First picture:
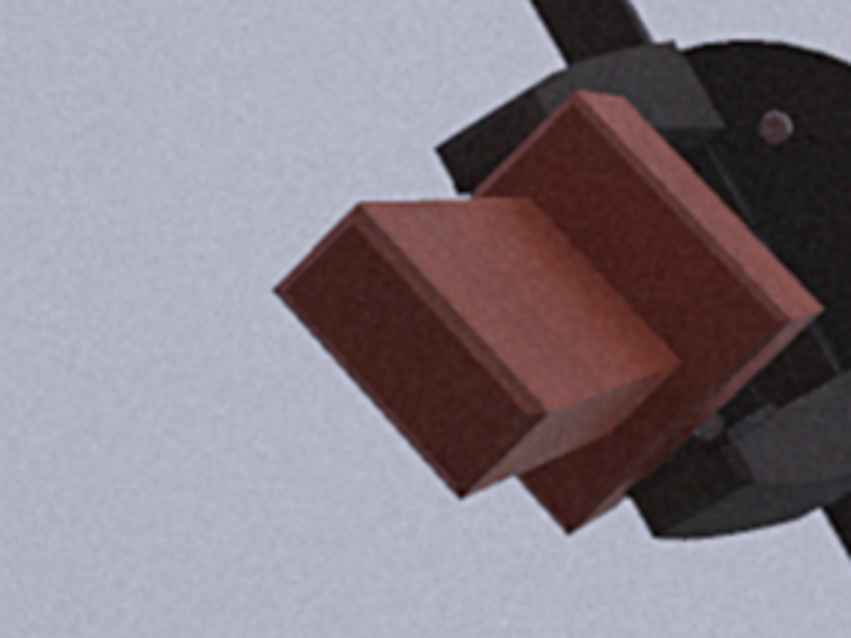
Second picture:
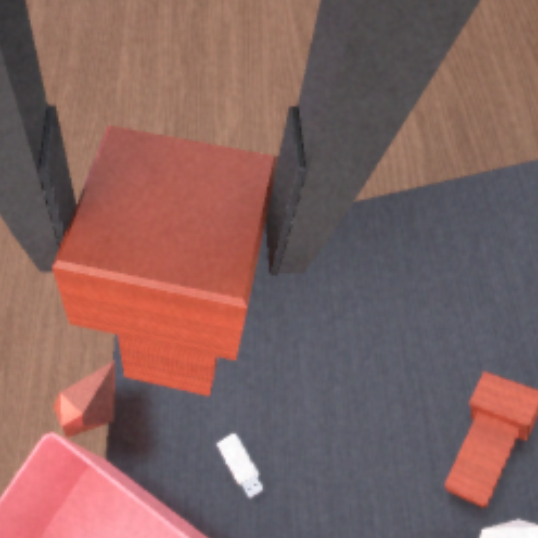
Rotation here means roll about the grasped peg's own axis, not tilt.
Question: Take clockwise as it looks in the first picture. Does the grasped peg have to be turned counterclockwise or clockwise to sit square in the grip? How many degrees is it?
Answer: 13 degrees clockwise

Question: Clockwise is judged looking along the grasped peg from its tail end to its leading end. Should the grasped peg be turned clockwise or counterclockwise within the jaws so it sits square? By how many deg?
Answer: 13 degrees counterclockwise
